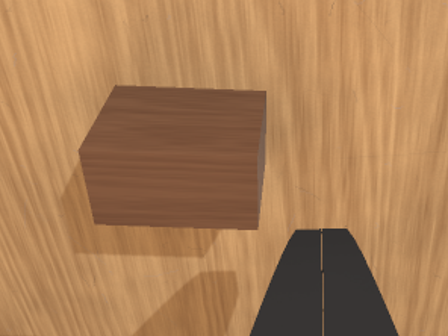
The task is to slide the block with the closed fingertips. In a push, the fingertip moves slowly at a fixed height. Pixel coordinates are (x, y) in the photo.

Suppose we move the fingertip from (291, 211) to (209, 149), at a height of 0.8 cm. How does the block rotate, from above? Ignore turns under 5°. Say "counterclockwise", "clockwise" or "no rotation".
counterclockwise
